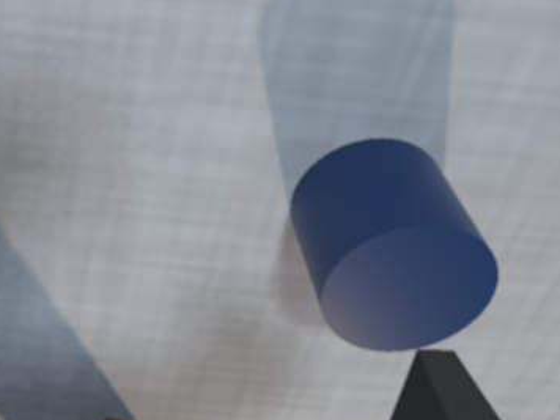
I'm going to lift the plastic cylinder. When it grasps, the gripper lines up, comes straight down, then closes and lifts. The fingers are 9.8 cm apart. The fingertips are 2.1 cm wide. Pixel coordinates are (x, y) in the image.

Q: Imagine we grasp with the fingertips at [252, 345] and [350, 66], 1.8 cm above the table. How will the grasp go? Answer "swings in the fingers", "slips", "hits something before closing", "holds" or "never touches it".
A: slips
